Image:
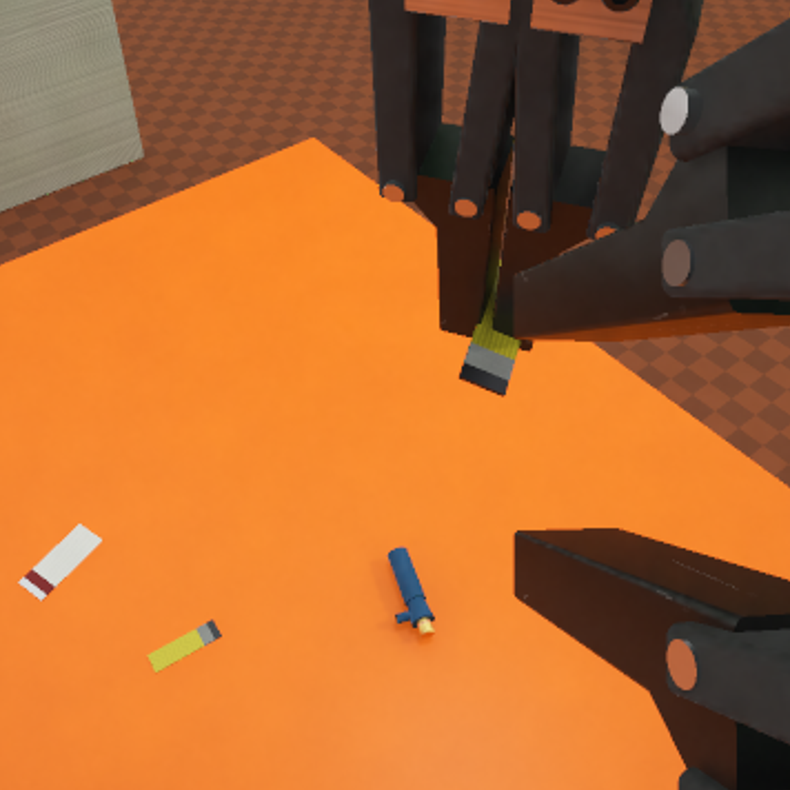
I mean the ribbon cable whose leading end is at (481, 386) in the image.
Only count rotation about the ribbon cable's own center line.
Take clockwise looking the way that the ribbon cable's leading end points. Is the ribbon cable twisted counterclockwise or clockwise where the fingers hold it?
Counterclockwise
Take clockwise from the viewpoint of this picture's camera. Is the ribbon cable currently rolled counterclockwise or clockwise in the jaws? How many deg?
Clockwise, 14.4°
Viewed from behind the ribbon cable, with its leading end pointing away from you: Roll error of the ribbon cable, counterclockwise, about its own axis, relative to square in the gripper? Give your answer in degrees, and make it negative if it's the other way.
14.4
